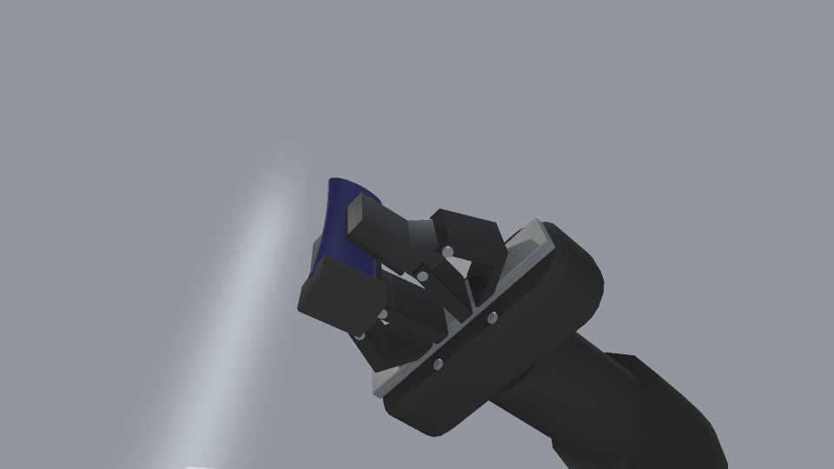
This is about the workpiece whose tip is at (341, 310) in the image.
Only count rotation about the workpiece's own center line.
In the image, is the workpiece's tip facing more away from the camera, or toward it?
Toward

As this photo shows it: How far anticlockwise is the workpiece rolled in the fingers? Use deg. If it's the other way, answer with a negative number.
+9
